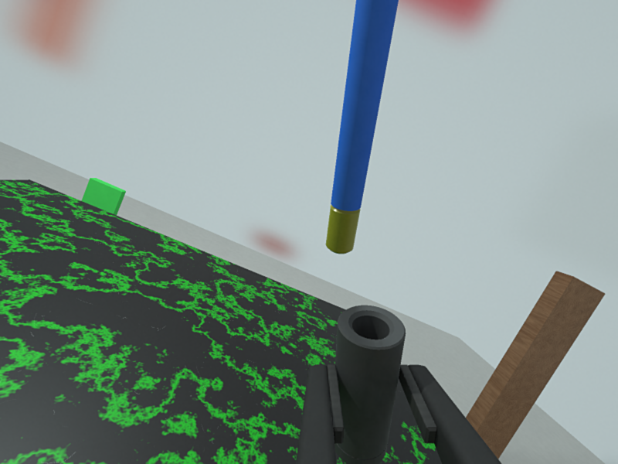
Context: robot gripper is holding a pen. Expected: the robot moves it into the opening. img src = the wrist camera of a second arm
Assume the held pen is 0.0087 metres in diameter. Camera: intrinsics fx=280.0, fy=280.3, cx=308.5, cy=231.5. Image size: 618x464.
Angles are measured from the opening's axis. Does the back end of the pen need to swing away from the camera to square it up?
Yes
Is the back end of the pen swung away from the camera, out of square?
No
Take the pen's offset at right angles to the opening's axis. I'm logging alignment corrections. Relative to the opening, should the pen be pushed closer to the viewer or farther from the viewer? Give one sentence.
It should be pushed closer to the viewer.
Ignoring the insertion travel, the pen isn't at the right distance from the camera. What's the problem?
It's too far from the camera.
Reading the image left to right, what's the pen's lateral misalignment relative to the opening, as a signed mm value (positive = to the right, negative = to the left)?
-11 mm
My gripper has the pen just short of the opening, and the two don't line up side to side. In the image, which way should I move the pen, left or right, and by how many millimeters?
Right, 11 mm
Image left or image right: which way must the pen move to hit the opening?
Image right
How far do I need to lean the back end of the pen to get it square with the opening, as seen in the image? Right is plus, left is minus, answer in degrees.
-5°
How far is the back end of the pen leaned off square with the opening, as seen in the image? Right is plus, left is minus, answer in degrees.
5°
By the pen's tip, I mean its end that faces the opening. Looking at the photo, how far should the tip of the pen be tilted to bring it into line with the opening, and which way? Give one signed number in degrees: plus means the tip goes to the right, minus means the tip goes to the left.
5°
